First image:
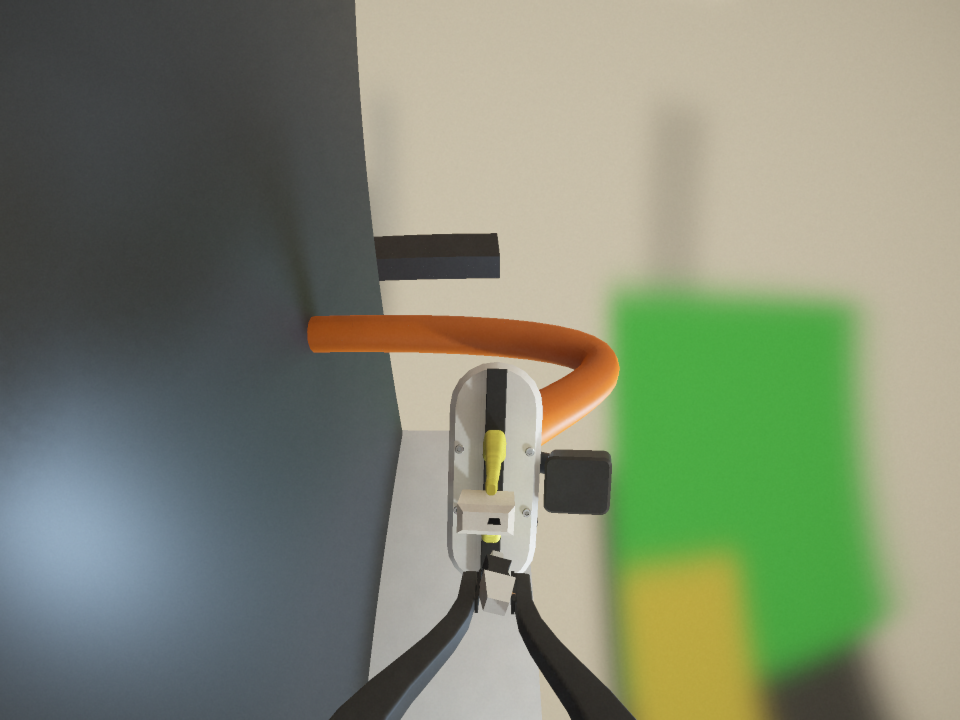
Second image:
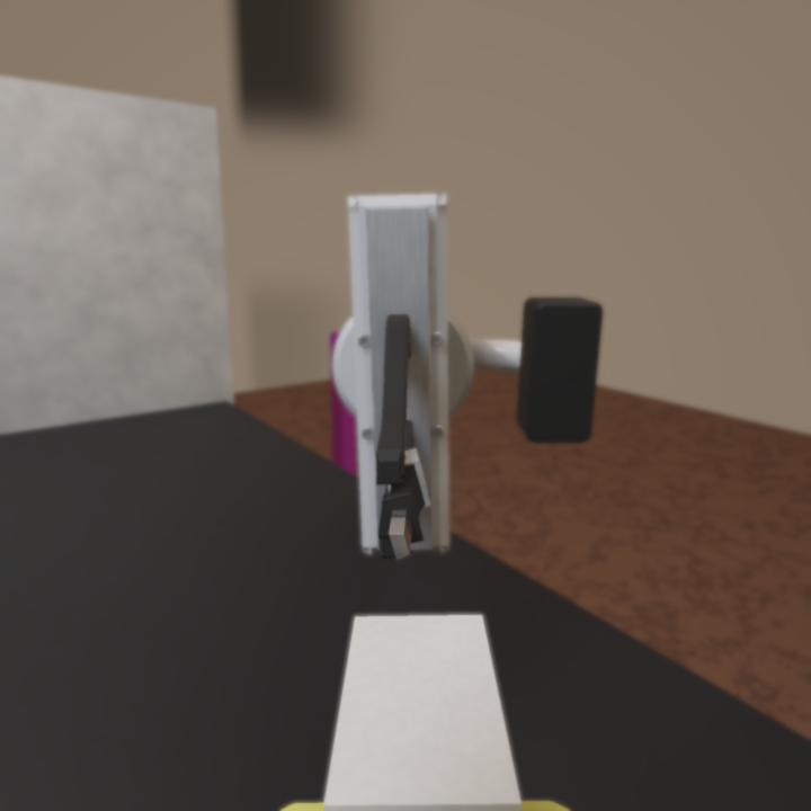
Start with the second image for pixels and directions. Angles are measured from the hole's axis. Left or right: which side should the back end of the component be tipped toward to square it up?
Left

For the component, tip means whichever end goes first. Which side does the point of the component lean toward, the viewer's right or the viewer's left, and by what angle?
The viewer's left, 2°

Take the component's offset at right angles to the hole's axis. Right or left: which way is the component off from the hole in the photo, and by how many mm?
Left, 3 mm

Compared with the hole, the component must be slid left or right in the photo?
Right

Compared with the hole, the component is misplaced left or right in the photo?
Left

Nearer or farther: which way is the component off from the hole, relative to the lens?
Nearer

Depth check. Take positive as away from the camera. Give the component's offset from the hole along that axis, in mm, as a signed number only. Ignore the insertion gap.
-2

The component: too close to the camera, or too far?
Too close
